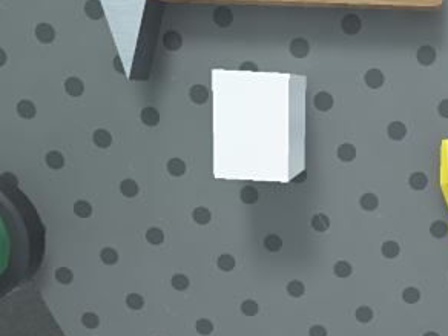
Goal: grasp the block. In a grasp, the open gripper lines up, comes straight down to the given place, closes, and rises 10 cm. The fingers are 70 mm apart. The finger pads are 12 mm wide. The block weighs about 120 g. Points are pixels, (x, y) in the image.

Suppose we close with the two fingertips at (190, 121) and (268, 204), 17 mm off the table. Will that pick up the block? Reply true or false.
false
